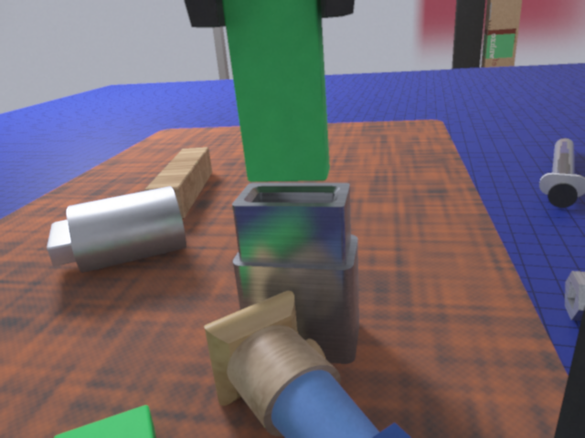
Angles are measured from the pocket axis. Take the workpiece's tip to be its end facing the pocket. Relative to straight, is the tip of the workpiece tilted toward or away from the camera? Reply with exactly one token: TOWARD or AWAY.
AWAY

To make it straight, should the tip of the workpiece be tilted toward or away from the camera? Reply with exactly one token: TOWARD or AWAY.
TOWARD

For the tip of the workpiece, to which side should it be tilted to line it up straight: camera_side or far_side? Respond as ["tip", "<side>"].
["tip", "camera_side"]

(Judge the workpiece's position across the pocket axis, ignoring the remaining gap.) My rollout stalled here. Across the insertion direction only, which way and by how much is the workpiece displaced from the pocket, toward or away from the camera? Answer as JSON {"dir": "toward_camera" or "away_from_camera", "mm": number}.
{"dir": "away_from_camera", "mm": 2.1}

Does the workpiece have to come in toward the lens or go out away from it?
in

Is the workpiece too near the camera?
No
